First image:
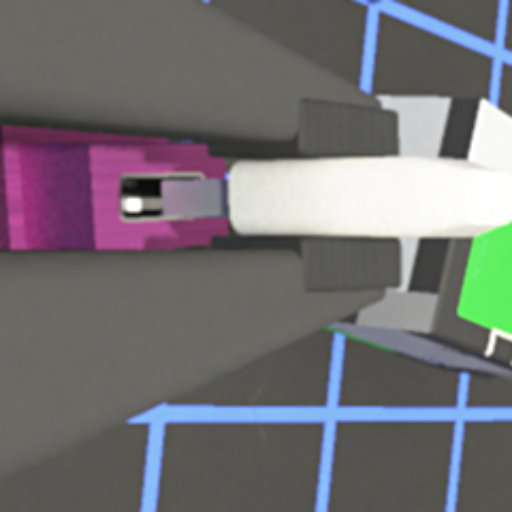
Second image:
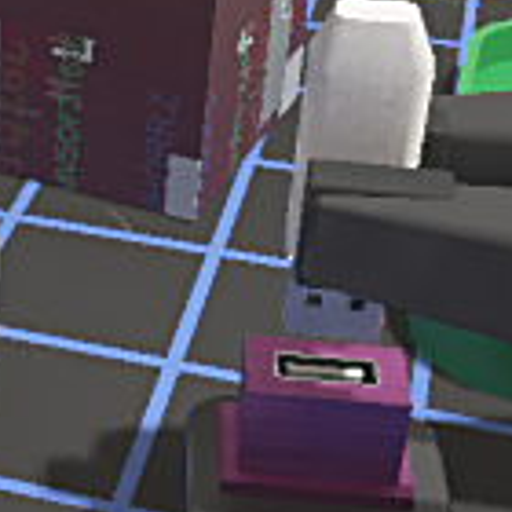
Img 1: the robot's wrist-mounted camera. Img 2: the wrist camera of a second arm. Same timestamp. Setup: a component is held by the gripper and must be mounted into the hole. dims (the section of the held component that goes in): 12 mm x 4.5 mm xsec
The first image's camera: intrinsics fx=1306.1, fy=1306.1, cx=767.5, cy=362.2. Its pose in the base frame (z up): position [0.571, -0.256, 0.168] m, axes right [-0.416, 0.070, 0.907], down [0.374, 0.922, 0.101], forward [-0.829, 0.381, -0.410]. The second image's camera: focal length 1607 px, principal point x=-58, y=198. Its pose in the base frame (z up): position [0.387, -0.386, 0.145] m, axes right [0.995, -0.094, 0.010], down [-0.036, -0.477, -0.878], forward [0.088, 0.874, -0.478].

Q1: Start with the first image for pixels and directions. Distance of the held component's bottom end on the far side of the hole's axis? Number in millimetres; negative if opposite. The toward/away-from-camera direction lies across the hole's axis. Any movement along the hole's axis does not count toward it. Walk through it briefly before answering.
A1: The first image: tip at x=200, y=199, hole at x=163, y=196
The second image: tip at x=330, y=328, hole at x=326, y=369
Let g be the gap along the axis, d the offset away from the first image's camera, and s the offset downward in the first image
s ≈ 0.1 mm
In the first image it looks 4.3 mm out along the axis: 0.65 g + 0.76 d = 4.3
In the second image it looks 5.3 mm out along the axis: 0.83 g - 0.03 d + 0.55 s = 5.3
Solving: g = 6.3 mm, d = 0.2 mm
So: 0.2
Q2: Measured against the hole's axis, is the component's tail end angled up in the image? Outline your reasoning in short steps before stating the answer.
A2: Tip at x=200, y=199
30 mm back along its center line: x=384, y=198
If it were straight, that would be at x=384, y=212
The difference has a component of 14.0 px up in the image
At about 8.45 px/mm, that's 14.0 / 8.45 = 1.7 mm
Its tail end leans asin(1.7 / 30) = 3° that way, so its tip points down in the image
So: Yes
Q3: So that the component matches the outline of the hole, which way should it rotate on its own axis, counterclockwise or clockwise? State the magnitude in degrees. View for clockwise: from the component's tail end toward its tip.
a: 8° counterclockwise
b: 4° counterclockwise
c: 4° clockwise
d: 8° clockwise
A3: b
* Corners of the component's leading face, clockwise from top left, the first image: x=160, y=180, x=236, y=183, x=237, y=218, x=161, y=216
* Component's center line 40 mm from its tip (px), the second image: x=371, y=50
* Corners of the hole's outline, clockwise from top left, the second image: x=276, y=353, x=373, y=362, x=377, y=384, x=277, y=375
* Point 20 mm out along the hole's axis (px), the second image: x=345, y=237
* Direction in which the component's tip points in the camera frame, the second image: [0.01, 0.85, 0.52]
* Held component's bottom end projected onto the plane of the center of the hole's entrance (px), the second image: x=324, y=368
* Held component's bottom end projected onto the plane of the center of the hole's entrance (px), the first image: x=165, y=197
